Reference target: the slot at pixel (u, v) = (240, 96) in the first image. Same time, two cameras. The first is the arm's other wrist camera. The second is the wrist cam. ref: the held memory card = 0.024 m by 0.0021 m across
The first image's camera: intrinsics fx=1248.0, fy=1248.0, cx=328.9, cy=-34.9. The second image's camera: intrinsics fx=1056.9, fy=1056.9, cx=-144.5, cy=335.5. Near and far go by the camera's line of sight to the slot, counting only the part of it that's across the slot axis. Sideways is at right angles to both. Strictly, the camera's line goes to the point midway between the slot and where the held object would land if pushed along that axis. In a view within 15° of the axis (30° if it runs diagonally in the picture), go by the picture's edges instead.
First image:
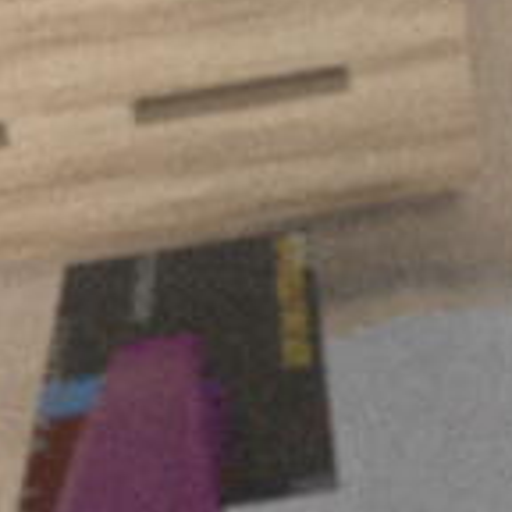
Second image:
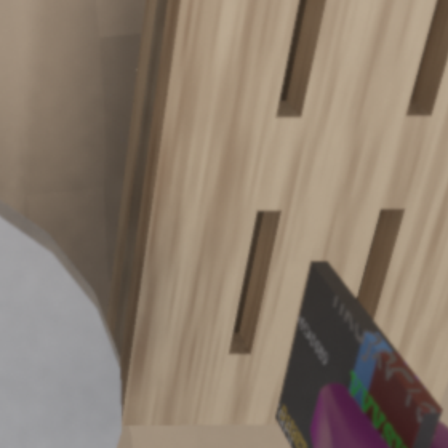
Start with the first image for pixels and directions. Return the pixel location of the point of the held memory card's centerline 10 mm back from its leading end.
[186, 318]

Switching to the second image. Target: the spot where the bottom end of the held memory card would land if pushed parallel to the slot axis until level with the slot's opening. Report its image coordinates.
[243, 249]

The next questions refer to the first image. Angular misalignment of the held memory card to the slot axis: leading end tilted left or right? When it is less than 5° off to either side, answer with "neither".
neither

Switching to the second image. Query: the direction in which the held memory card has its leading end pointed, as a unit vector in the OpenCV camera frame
[0.02, -0.53, 0.85]

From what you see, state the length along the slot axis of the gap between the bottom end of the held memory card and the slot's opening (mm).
25 mm

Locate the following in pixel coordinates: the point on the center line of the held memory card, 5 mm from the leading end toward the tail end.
[312, 363]

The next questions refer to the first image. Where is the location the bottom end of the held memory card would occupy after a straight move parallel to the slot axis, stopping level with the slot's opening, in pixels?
[191, 124]

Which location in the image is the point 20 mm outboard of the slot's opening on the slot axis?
[246, 190]

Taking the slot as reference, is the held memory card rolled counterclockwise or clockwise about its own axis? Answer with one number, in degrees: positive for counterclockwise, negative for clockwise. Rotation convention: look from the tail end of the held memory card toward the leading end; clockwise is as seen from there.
0

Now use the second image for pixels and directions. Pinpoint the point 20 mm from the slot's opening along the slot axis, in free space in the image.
[296, 358]

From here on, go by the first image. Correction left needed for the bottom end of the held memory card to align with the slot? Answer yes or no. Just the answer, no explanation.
No

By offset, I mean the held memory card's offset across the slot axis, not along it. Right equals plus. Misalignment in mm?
-6 mm

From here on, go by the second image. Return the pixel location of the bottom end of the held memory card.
[299, 342]

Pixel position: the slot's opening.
[253, 285]

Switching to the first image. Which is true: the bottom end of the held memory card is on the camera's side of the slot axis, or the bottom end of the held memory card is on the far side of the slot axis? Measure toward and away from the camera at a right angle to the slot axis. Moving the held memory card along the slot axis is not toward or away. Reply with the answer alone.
Far side

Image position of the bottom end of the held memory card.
[189, 253]
